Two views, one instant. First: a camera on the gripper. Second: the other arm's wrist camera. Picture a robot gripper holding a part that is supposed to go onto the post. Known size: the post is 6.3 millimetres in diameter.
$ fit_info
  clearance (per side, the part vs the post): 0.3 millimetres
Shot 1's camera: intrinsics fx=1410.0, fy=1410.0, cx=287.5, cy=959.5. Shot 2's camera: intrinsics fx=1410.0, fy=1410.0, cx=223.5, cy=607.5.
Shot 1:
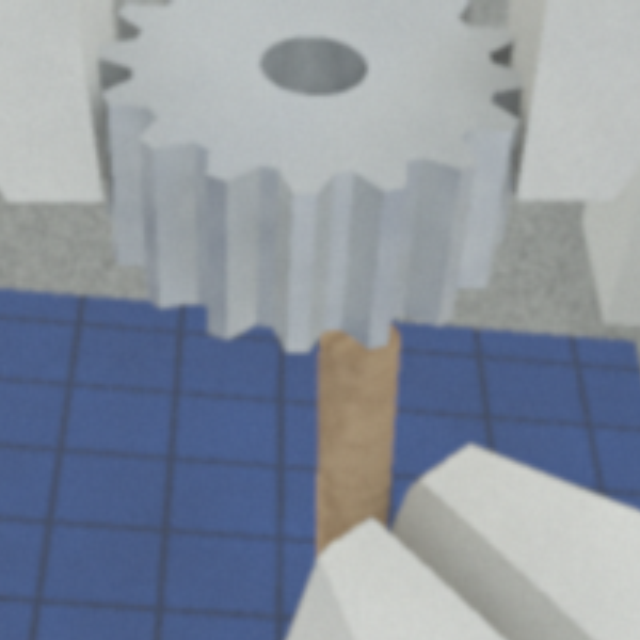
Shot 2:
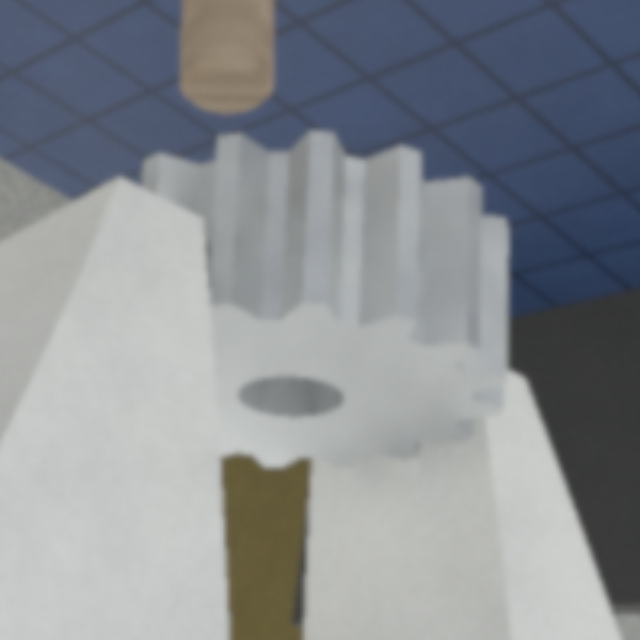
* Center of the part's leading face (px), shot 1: (305, 224)
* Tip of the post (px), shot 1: (359, 333)
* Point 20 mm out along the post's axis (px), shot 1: (370, 67)
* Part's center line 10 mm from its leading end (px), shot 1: (313, 77)
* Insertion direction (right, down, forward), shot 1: [0.01, 0.49, 0.87]
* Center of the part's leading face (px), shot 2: (297, 247)
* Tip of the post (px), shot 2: (226, 91)
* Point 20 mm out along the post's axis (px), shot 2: (220, 369)
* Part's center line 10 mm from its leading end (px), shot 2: (291, 386)
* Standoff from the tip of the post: 11 mm
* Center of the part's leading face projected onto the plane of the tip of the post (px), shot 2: (299, 101)
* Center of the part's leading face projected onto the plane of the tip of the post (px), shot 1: (305, 356)

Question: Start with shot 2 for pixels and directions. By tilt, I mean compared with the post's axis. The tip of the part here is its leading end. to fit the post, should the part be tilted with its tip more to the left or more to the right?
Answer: left

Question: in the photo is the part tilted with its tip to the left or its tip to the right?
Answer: right

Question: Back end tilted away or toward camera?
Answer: toward

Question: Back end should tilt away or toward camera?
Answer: away

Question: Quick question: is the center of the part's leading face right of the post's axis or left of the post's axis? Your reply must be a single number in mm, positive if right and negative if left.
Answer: 5

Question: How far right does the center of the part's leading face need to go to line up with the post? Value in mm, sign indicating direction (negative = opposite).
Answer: -5

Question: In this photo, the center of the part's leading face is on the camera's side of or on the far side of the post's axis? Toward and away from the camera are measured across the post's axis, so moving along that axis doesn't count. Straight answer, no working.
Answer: Far side

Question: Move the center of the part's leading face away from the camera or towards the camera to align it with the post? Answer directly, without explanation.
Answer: Towards
